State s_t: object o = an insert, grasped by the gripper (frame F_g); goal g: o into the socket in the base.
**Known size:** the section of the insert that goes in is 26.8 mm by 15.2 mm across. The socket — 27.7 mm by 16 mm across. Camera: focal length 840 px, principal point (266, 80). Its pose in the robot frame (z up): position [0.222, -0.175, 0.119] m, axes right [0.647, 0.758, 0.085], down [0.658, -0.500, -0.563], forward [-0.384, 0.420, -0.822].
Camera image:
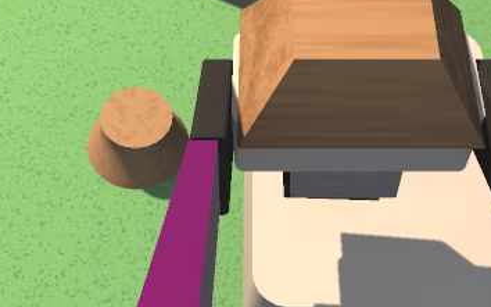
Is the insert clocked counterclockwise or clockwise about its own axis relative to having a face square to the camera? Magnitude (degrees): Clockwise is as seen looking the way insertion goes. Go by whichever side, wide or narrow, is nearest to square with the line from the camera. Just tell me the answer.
counterclockwise, 10°

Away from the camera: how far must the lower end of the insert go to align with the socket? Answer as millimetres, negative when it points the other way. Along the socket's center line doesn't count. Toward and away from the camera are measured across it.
12.2

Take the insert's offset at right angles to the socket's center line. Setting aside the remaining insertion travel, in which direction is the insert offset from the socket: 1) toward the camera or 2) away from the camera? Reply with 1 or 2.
1

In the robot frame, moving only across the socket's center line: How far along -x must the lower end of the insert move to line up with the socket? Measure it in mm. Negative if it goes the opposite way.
8.7

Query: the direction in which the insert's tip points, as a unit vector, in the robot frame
[0.08, 0.05, -1.00]

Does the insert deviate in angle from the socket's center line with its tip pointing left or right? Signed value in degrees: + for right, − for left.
5

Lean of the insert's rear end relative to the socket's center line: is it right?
no

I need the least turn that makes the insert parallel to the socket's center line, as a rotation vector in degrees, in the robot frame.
[-3, 4, 0]
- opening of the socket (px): (330, 174)
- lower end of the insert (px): (341, 173)
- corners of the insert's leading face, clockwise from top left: (291, 149), (388, 149), (392, 198), (292, 198)
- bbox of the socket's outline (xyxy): [282, 148, 379, 200]
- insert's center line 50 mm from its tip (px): (358, 55)
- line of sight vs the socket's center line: 29°
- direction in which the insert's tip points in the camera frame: [0.00, 0.59, 0.81]
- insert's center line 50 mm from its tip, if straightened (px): (378, 61)
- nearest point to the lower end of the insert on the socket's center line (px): (343, 132)
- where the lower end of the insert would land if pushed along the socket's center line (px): (328, 213)
